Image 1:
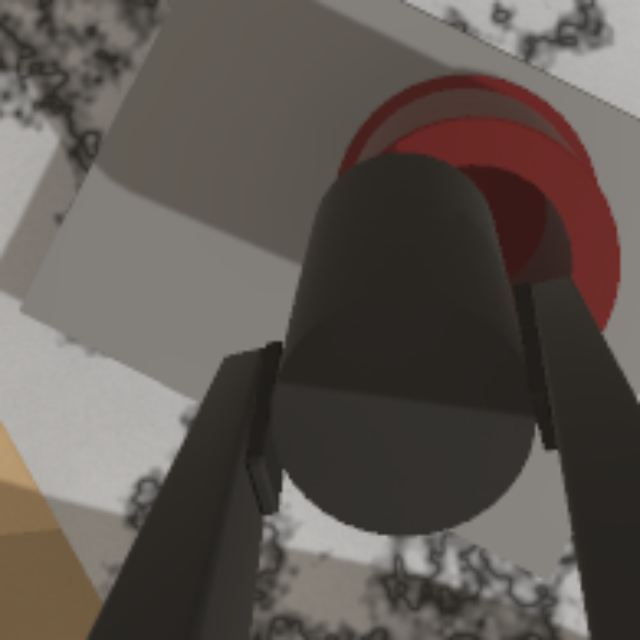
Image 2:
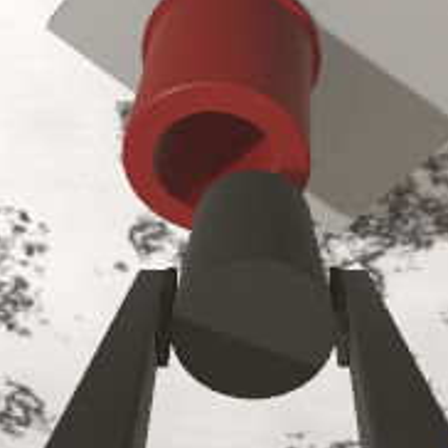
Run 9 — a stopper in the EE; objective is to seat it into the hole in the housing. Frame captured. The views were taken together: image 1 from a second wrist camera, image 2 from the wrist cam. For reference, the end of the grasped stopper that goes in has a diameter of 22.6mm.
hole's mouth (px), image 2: (215, 164)

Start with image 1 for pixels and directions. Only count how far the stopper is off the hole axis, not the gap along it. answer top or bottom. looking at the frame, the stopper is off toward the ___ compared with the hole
top

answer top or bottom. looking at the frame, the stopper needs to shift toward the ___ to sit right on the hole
bottom
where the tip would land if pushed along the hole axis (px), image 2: (255, 192)
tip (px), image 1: (403, 238)

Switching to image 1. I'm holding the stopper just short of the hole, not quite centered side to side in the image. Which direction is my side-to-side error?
Leftward.

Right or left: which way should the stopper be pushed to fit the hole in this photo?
It should be pushed to the right.

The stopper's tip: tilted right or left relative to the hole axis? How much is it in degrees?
1° left
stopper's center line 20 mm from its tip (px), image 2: (253, 277)
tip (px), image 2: (253, 223)
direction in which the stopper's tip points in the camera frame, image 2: [0.00, -0.20, 0.98]
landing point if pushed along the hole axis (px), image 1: (404, 224)
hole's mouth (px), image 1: (476, 261)
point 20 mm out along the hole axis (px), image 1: (483, 299)
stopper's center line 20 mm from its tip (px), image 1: (403, 325)
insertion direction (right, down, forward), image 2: [0.05, -0.44, 0.89]

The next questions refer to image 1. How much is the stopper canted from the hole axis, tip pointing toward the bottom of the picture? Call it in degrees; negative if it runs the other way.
-15

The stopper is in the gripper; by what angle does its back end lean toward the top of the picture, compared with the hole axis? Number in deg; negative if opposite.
-15

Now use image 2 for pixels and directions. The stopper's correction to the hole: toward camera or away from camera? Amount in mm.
Toward camera, 6 mm.

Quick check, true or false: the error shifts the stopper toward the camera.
False
